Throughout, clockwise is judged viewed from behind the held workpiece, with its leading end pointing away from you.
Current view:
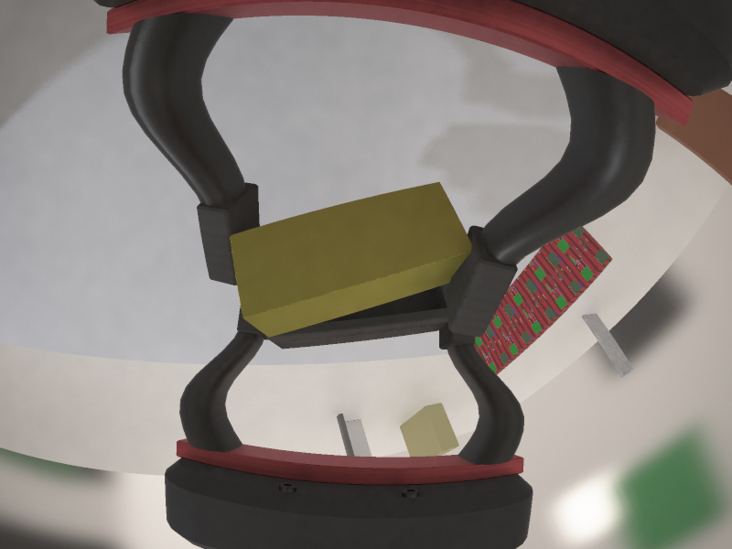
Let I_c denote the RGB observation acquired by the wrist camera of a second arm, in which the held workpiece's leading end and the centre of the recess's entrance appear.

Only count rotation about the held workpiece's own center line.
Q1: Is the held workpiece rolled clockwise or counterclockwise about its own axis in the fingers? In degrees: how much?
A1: counterclockwise, 29.6°

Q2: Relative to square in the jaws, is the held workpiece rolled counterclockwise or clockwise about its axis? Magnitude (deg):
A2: counterclockwise, 29.6°
